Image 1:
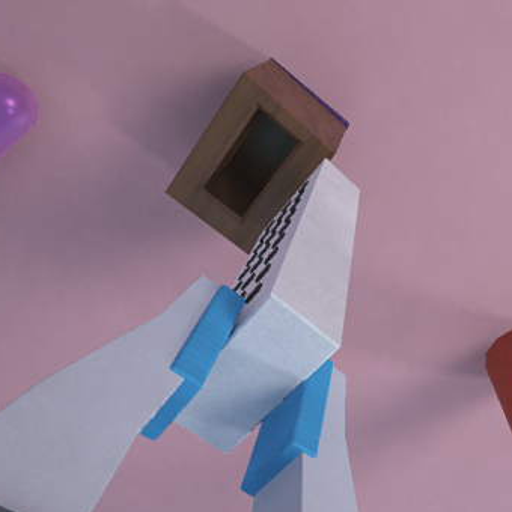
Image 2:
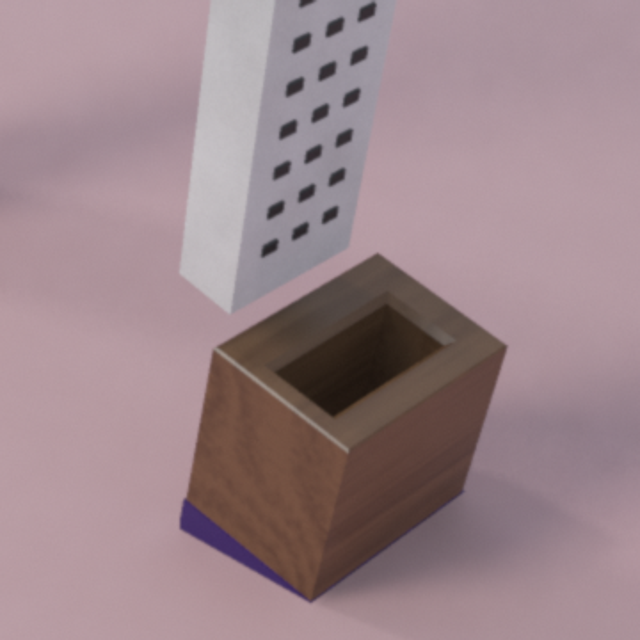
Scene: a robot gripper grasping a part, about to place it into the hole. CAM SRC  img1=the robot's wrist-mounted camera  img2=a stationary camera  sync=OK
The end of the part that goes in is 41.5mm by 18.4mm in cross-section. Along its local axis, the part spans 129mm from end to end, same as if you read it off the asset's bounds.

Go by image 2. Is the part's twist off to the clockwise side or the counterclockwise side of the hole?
clockwise
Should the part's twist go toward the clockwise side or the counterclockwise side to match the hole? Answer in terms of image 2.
counterclockwise
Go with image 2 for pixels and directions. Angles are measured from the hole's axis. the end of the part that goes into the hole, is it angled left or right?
right
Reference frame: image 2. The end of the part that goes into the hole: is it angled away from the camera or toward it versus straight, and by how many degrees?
Away from the camera, 2.1°
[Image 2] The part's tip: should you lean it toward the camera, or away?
toward
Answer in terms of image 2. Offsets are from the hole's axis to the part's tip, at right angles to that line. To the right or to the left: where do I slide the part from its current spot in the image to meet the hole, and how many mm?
To the right, 28.7 mm
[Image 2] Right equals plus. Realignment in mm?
28.7 mm
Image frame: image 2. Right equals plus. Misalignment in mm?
-28.7 mm
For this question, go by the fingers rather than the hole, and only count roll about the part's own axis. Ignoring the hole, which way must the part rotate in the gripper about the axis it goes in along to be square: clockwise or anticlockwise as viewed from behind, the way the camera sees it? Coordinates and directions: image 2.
anticlockwise
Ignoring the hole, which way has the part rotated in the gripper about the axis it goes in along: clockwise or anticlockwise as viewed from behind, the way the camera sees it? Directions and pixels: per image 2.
clockwise
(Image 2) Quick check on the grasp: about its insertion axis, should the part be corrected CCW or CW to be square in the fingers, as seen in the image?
CCW
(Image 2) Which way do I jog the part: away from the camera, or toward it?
toward
